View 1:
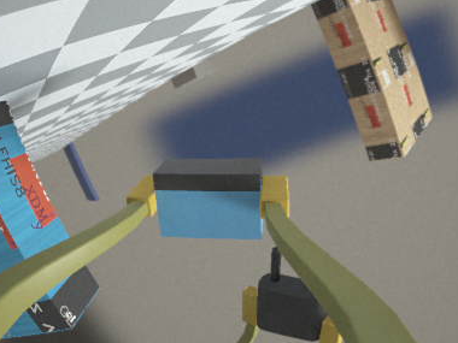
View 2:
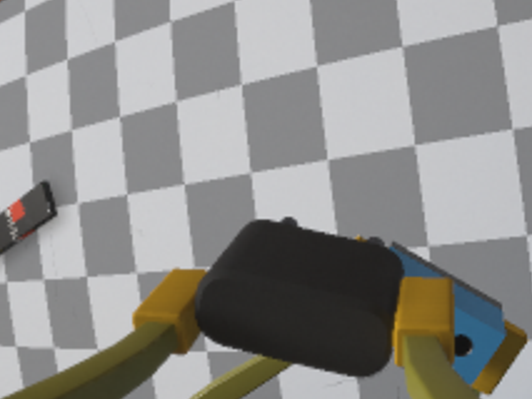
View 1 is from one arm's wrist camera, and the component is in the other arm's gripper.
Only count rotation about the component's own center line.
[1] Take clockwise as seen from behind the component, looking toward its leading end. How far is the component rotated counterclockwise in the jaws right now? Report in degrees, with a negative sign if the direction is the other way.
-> -12
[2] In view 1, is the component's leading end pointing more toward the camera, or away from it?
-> toward
